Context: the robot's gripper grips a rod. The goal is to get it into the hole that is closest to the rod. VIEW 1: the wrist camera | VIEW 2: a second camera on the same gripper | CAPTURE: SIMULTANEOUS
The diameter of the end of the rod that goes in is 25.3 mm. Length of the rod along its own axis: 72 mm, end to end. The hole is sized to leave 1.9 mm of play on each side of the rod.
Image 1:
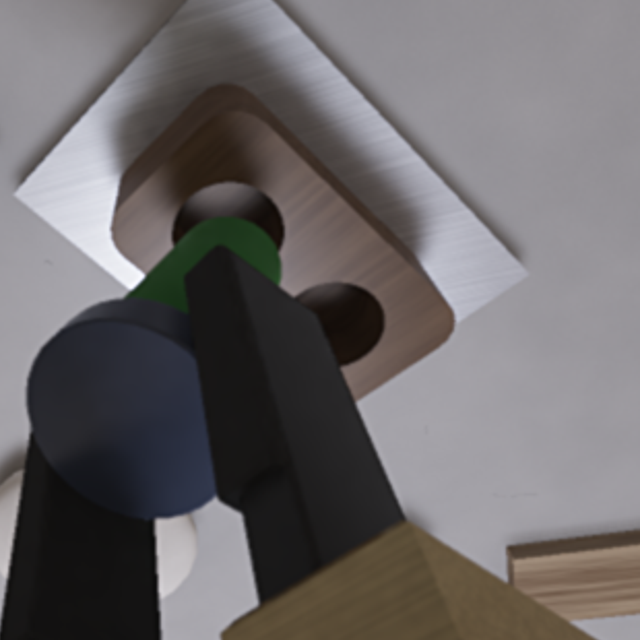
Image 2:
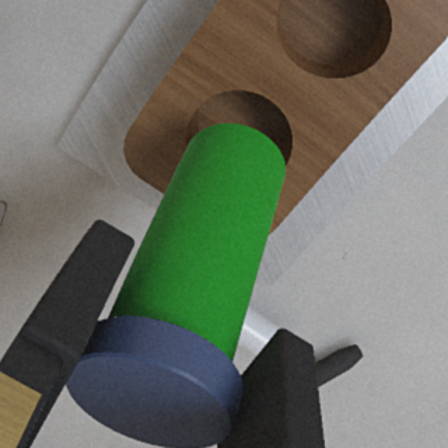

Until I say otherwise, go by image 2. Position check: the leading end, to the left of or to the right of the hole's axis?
Right
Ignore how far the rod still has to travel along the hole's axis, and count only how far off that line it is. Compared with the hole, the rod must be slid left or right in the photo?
Left
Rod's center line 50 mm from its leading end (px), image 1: [169, 356]
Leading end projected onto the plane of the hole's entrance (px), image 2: [242, 143]
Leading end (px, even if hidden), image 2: [236, 160]
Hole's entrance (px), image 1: [227, 235]
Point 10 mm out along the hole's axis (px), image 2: [235, 153]
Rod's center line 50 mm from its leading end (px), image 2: [179, 313]
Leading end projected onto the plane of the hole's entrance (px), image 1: [225, 238]
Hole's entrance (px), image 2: [238, 141]
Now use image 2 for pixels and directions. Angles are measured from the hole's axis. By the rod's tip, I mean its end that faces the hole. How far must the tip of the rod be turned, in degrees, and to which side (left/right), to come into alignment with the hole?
3 degrees, left
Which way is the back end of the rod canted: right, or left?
It's canted left.
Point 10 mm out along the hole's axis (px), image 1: [230, 253]
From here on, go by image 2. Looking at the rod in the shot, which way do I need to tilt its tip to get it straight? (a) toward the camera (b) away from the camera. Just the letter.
b
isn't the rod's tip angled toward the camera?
yes
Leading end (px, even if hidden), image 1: [229, 265]
